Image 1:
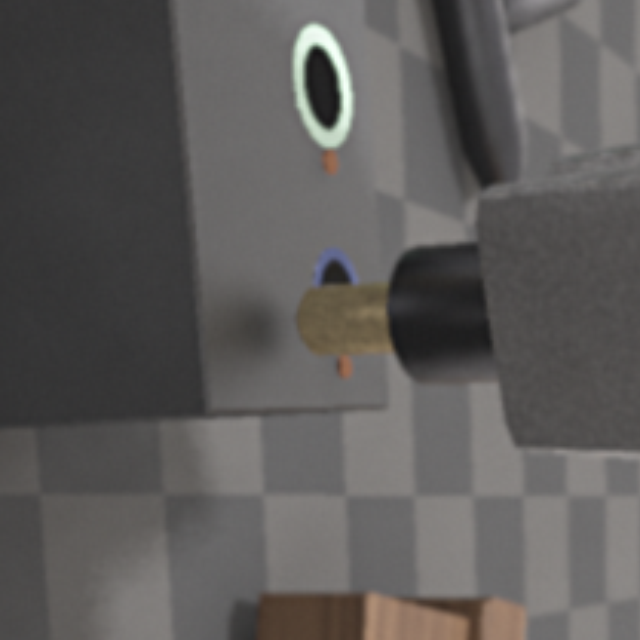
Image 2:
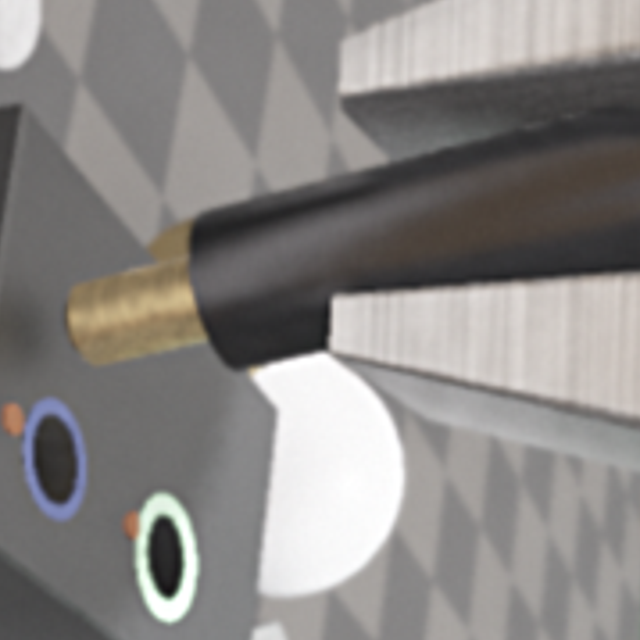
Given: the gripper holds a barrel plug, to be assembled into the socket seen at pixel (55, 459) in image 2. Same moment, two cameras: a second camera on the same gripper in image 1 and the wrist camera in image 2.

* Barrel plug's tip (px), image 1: (310, 321)
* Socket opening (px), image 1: (337, 296)
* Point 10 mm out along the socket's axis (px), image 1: (441, 287)
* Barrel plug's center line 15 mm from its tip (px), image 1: (467, 313)
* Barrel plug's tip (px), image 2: (78, 327)
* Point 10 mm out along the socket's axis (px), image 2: (186, 449)
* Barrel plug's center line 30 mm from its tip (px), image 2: (501, 225)
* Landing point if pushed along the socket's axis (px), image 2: (53, 330)
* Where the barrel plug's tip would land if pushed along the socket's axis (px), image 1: (289, 323)

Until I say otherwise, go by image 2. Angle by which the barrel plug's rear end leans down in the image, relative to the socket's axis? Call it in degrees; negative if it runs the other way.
-6

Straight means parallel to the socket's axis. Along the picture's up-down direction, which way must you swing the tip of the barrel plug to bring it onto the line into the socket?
Upward

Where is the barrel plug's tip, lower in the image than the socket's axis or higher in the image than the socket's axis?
Higher
